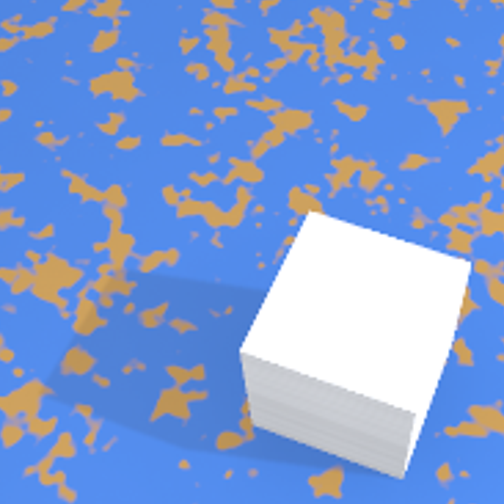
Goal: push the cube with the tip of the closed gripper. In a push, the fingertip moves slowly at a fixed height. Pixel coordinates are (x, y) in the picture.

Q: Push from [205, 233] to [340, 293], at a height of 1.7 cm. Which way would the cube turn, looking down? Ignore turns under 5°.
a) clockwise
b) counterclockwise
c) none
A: a
